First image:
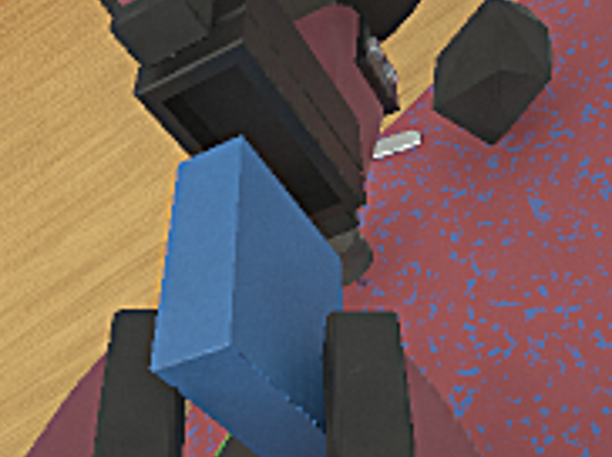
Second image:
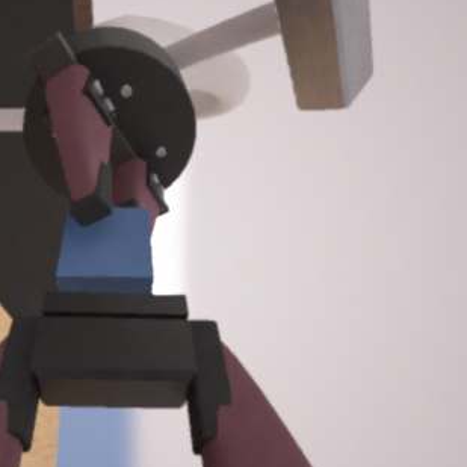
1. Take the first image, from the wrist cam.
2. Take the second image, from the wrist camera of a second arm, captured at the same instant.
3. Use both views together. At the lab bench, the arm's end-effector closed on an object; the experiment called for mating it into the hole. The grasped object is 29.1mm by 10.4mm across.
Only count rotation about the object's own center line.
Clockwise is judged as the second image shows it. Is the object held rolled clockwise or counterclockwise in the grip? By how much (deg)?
clockwise, 31.5 degrees

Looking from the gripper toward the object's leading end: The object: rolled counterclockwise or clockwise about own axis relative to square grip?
counterclockwise

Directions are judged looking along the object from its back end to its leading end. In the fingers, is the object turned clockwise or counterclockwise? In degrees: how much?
counterclockwise, 31.5 degrees
